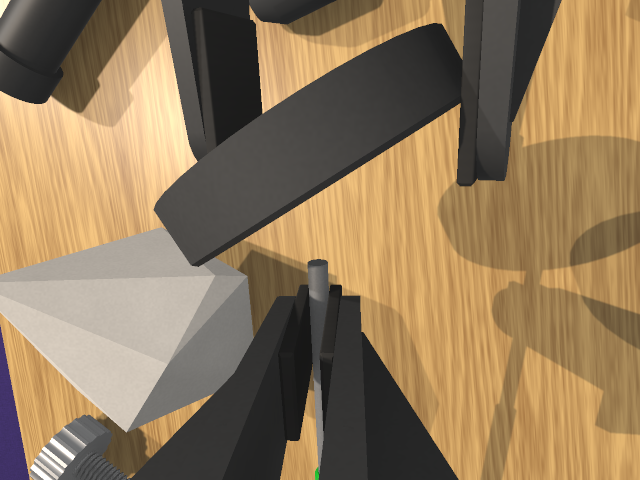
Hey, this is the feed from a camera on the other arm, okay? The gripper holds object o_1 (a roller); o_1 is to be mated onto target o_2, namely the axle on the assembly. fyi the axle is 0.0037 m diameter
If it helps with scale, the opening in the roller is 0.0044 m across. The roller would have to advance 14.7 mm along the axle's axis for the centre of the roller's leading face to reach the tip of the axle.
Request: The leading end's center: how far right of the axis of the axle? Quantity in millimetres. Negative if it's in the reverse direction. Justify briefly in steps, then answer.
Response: Leading end at (331, 182), axle at (317, 262)
Gap along the axis ≈ 14.7 mm
Pushed straight on, it lands at (334, 263)
Its miss has a component of 17.1 px right
Scale that way ≈ 5.5 px/mm
Offset = 17.1 / 5.5 = 3.1 mm
=> 3.1

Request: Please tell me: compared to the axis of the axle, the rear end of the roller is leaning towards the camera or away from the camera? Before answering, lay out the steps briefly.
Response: If it were straight, the roller would be seen about 80° from end-on
It's seen about 90° from end-on
Its rear end leans 90 - 80 = 10° away from the camera, so its leading end points towards the camera
=> Away

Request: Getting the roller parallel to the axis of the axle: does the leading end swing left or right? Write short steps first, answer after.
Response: Leading end at (331, 182)
10 mm back along its center line: (300, 131)
If it were straight, that would be at (329, 122)
The difference has a component of 29.7 px left
At about 6.02 px/mm, that's 29.7 / 6.02 = 4.9 mm
Its rear end leans asin(4.9 / 10) = 29° that way, so its leading end points right
=> Left
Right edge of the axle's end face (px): (327, 262)
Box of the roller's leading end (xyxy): [193, 91, 477, 269]
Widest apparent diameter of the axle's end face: 20 px
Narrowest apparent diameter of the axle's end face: 7 px
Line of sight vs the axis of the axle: 70°
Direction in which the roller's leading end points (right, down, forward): [0.53, 0.84, 0.12]
